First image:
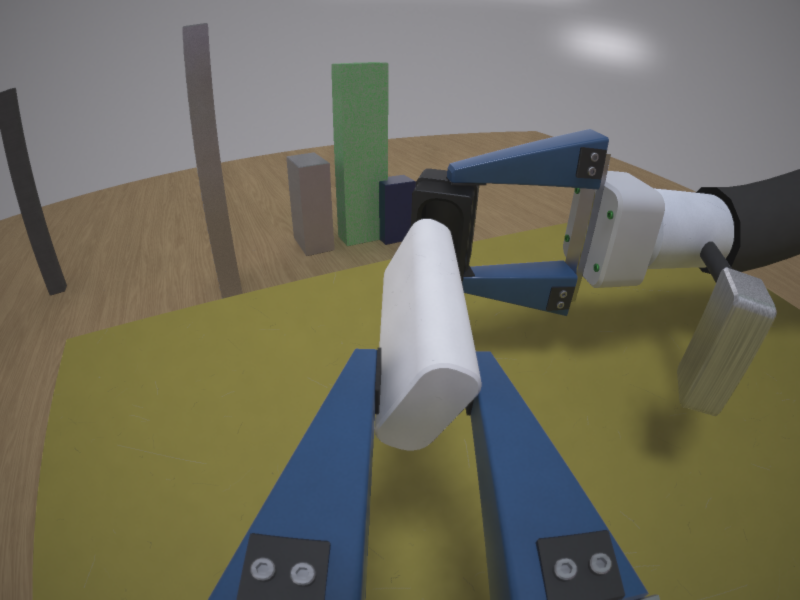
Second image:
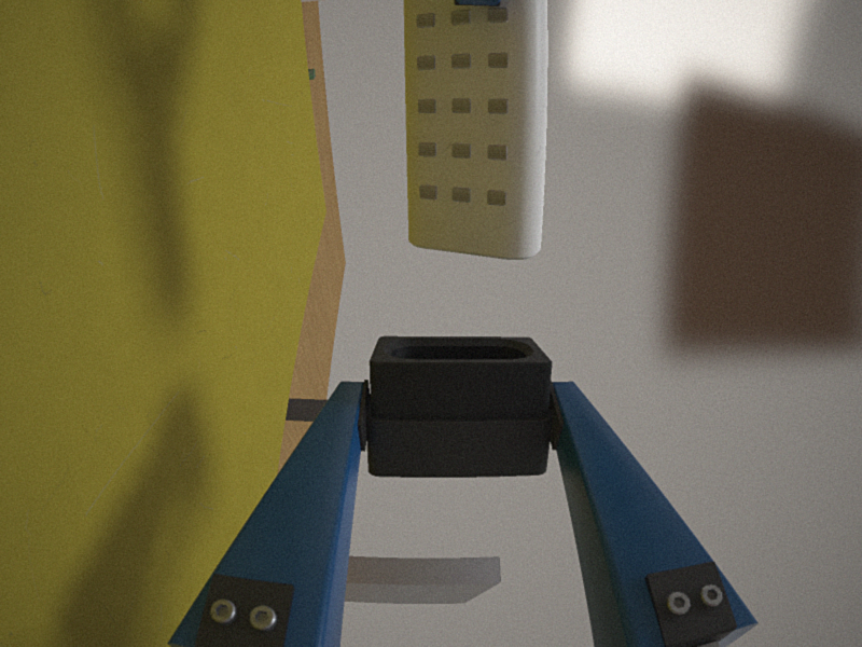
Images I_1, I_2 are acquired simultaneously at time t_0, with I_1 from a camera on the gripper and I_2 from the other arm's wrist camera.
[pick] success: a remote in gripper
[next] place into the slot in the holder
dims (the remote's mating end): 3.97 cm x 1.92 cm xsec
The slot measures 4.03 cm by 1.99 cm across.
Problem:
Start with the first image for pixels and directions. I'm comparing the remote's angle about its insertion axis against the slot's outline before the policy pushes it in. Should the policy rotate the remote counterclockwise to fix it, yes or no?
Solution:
Yes.

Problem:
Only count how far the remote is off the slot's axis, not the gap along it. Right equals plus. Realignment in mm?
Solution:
6.4 mm

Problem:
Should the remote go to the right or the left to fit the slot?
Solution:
It should go to the right.

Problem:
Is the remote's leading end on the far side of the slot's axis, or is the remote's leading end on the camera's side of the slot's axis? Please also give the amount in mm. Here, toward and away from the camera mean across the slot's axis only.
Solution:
Camera's side, 2.5 mm

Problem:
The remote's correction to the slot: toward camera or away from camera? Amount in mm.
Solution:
Away from camera, 2.5 mm.

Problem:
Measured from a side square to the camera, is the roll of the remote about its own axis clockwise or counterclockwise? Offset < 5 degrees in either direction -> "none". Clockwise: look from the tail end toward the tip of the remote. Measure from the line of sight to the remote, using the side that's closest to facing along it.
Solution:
Clockwise

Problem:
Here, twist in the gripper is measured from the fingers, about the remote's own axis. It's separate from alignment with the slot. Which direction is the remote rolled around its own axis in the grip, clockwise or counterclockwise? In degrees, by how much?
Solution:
Clockwise, 26 degrees

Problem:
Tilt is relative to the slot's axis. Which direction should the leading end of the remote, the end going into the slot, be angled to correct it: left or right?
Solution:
right
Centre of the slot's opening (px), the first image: [438, 239]
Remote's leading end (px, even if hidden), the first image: [416, 256]
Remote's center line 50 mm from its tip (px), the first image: [420, 326]
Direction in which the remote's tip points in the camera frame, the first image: [0.01, -0.57, 0.82]
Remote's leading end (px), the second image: [473, 245]
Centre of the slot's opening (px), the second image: [458, 348]
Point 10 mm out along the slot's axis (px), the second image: [459, 315]
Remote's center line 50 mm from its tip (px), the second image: [474, 75]
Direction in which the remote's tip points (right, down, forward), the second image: [0.01, 0.90, 0.43]
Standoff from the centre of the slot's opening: 29.9 mm
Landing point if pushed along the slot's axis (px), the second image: [471, 343]
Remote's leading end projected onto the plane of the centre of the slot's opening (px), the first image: [428, 230]
